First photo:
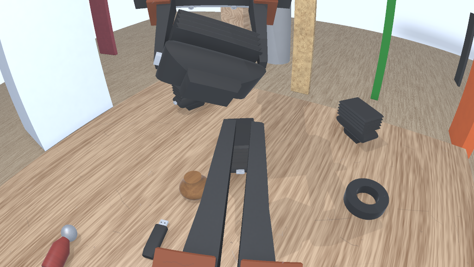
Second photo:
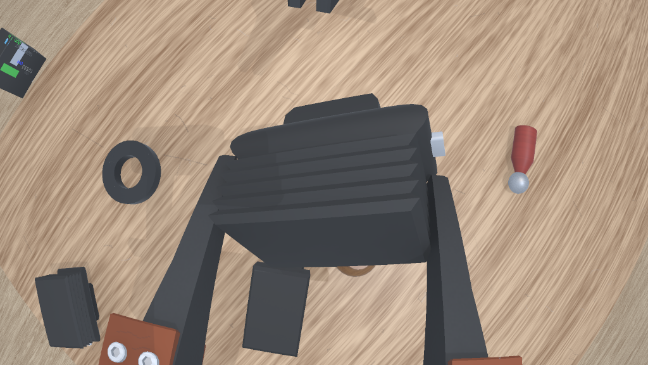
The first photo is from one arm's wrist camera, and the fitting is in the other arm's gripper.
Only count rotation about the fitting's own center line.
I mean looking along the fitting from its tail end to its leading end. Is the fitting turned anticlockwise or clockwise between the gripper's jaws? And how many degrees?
Anticlockwise, 21°
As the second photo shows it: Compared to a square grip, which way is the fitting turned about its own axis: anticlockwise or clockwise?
Anticlockwise
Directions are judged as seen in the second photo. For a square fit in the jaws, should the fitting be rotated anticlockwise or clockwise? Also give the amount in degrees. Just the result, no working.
Clockwise, 21°
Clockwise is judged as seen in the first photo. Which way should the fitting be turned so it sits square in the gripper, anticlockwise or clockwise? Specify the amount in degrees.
Anticlockwise, 21°
